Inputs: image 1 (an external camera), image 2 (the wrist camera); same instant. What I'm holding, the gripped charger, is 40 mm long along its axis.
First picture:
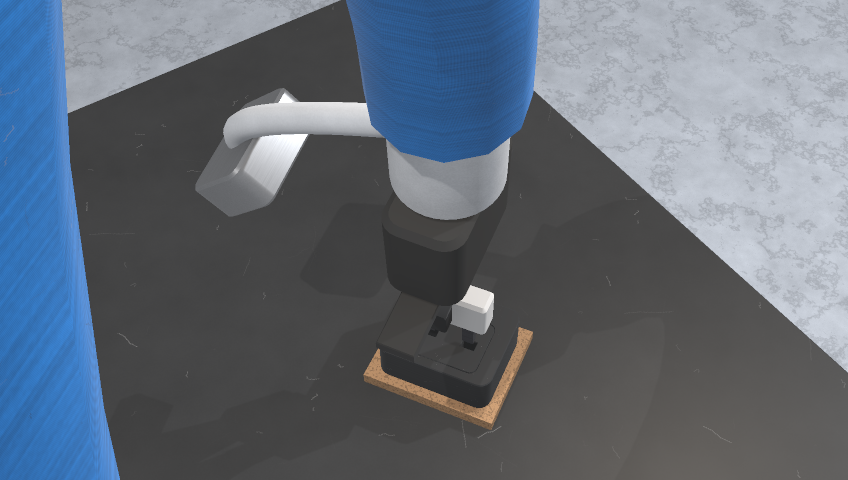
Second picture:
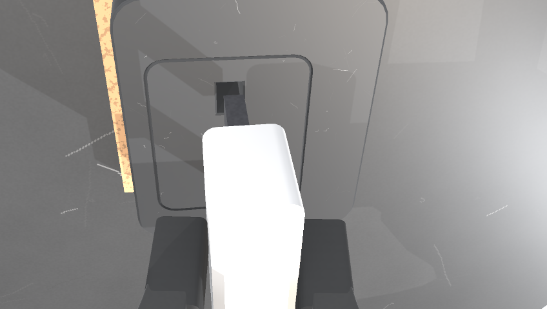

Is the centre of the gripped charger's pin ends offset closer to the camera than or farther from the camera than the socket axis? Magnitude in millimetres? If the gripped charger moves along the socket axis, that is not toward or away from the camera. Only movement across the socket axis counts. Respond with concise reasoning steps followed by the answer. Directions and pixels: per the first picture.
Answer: The first picture: leading end at (449, 333), socket at (449, 337)
The second picture: leading end at (234, 147), socket at (230, 139)
Let g be the gap along the axis, d the offset away from the first picture's camera, and s the offset to the right in the first picture
s ≈ -0.1 mm
In the first picture it looks 2.3 mm out along the axis: 0.56 g + 0.83 d = 2.3
In the second picture it looks 1.8 mm out along the axis: 0.64 g - 0.22 d + 0.73 s = 1.8
Solving: g = 3.1 mm, d = 0.6 mm
Answer: farther, 0.6 mm

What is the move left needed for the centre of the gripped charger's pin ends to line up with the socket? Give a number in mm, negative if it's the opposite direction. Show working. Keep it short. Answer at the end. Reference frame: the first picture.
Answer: Leading end at (449, 333), socket at (449, 337)
Gap along the axis ≈ 3.2 mm
Pushed straight in, it lands at (449, 336)
Its miss has a component of 0.2 px left
Scale that way ≈ 1.86 px/mm
Offset = 0.2 / 1.86 = 0.1 mm
Answer: -0.1
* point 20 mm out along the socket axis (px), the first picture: (449, 316)
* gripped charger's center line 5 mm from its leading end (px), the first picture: (449, 327)
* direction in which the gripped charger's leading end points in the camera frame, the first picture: [0.01, 0.64, 0.77]
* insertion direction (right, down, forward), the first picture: [0.01, 0.64, 0.77]
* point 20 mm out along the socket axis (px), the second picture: (239, 206)
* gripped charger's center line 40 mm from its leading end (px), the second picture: (256, 305)
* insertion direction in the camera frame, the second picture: [-0.14, -0.66, 0.74]
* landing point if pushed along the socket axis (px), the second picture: (232, 138)
